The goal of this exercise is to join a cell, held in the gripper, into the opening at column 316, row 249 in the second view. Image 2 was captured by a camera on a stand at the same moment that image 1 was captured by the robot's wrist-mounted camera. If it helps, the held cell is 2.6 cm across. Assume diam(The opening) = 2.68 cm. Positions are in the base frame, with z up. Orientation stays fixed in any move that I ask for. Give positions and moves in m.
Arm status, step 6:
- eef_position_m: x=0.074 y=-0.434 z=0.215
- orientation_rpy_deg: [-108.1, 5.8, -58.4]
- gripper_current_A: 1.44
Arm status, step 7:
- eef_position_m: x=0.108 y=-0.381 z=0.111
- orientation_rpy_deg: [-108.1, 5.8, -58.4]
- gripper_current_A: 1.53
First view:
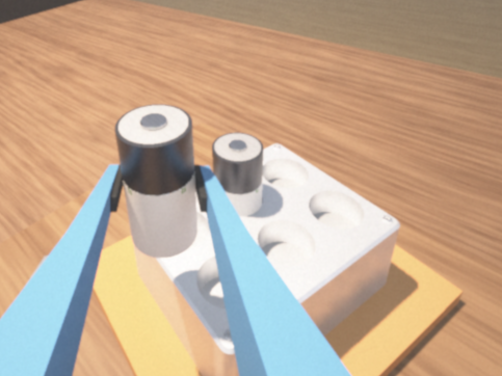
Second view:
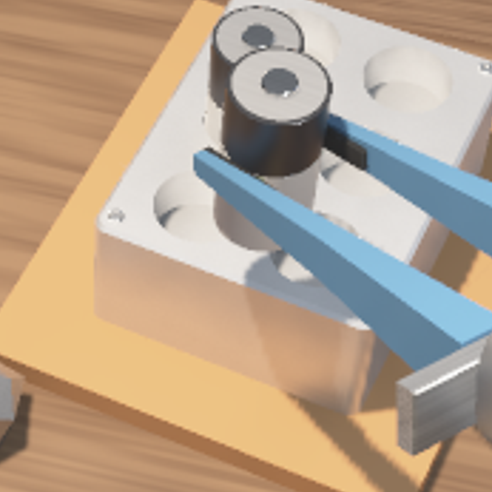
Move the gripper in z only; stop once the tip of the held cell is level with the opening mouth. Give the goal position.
x=0.108 y=-0.381 z=0.076

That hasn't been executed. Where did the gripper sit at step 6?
x=0.074 y=-0.434 z=0.215

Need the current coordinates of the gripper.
x=0.108 y=-0.381 z=0.111
